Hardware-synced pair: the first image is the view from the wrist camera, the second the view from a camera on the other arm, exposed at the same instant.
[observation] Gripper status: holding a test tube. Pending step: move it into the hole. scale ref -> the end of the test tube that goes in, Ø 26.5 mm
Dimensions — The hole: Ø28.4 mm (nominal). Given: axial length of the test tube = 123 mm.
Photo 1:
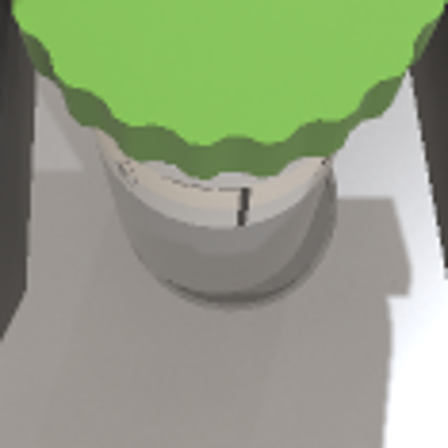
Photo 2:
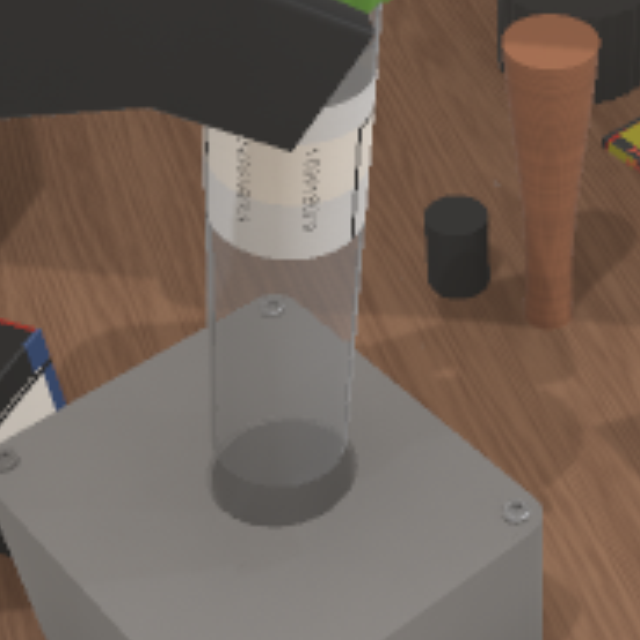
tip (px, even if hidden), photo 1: (213, 189)
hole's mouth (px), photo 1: (227, 196)
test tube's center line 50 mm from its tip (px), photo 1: (215, 115)
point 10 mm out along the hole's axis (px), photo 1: (223, 194)
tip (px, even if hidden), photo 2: (279, 437)
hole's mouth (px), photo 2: (282, 469)
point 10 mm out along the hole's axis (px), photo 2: (276, 436)
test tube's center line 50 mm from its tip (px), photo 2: (284, 253)
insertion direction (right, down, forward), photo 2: [-0.02, 0.67, 0.74]
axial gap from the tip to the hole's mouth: 8 mm
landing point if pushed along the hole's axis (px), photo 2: (284, 463)
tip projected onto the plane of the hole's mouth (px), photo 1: (217, 191)
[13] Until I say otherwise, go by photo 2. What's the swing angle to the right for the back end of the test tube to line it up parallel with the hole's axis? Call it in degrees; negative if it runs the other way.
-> -7.5
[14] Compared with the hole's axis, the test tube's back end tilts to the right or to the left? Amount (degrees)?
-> right, 7.5 degrees
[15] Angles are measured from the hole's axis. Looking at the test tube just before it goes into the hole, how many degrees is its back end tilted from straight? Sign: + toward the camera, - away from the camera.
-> +3.6°
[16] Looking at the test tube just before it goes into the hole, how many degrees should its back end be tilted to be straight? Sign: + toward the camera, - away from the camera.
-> -3.6°
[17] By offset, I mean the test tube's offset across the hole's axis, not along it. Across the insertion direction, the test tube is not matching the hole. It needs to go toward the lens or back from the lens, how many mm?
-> Toward the lens, 1 mm.
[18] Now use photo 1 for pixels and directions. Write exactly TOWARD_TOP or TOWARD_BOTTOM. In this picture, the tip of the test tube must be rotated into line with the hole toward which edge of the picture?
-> TOWARD_TOP
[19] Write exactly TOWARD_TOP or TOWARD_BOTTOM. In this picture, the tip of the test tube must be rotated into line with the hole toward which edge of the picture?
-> TOWARD_TOP
